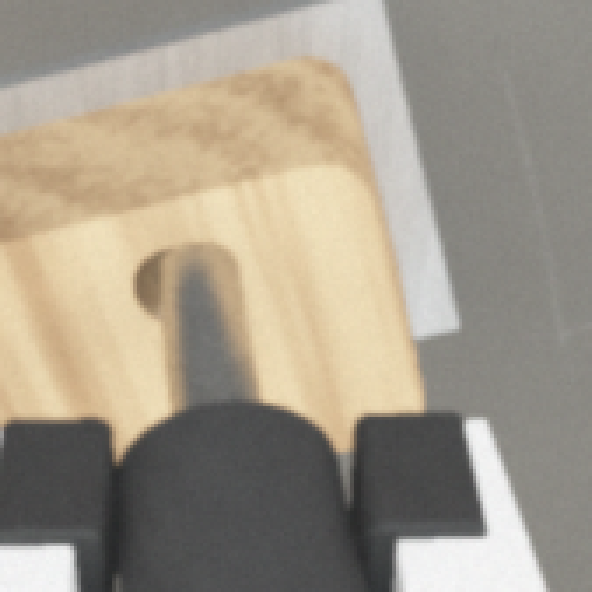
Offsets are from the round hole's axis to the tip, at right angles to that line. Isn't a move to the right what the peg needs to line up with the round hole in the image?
No

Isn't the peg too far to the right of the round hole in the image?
Yes

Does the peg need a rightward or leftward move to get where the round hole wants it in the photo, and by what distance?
Leftward, 2 mm

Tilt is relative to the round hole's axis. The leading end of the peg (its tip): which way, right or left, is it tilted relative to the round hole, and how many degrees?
Left, 5.8°

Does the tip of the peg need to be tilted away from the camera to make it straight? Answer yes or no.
yes

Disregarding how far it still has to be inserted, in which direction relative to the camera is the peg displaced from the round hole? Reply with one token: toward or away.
toward

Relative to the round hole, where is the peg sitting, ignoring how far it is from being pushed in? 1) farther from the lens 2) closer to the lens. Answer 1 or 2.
2
